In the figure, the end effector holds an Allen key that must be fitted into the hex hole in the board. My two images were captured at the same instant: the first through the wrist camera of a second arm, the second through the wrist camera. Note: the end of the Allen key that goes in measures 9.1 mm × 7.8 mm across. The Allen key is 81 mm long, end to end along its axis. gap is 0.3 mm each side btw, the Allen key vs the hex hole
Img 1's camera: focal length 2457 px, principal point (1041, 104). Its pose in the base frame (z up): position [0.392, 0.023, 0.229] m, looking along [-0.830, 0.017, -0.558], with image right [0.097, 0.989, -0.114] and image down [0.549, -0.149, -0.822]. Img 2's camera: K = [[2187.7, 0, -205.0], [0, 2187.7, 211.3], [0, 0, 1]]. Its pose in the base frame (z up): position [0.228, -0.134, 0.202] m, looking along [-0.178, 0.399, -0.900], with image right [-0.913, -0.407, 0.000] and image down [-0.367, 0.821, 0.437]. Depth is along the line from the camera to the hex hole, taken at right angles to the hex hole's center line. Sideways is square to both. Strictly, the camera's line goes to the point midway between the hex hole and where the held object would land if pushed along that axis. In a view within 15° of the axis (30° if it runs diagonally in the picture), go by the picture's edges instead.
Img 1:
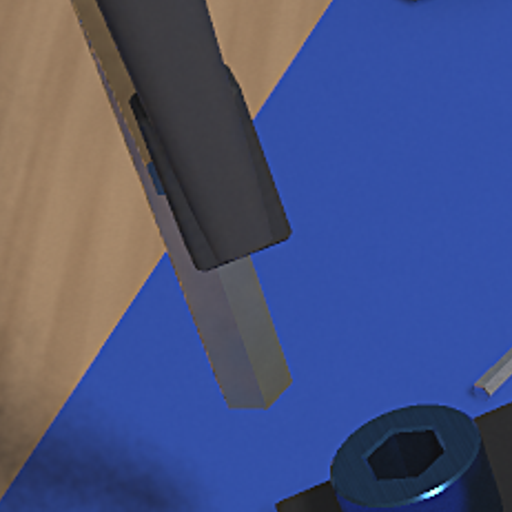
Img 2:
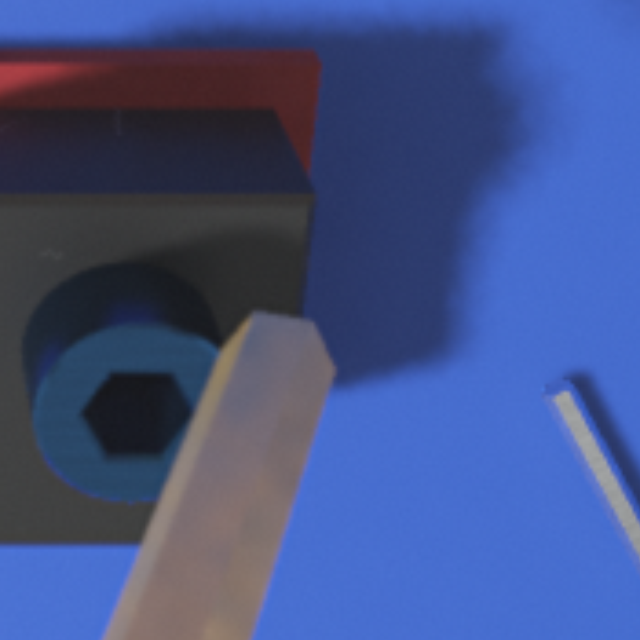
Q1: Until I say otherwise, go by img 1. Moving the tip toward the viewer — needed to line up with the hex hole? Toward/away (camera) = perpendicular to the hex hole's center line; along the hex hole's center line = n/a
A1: Yes
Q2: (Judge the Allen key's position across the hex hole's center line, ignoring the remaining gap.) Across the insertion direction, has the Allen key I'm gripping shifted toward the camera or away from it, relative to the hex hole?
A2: It has shifted away from the camera.
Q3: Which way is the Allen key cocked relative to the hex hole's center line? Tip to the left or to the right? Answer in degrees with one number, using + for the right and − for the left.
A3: -1.2
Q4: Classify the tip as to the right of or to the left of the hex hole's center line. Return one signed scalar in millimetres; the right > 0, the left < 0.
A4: -13.4
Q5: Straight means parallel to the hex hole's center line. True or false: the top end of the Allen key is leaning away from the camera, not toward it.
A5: False
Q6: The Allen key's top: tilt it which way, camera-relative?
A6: Away from the camera.
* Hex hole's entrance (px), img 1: (404, 452)
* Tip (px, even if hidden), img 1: (255, 382)
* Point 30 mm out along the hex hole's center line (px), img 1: (336, 258)
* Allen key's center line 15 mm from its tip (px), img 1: (230, 314)
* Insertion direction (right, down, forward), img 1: [0.11, 0.82, 0.56]
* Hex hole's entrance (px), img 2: (137, 416)
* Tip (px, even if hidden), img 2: (279, 356)
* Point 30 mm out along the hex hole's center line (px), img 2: (193, 623)
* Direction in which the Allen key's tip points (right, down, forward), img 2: [0.35, -0.41, 0.84]
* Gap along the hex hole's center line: 11.7 mm
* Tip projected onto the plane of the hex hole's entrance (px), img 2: (252, 287)
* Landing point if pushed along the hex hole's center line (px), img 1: (283, 455)
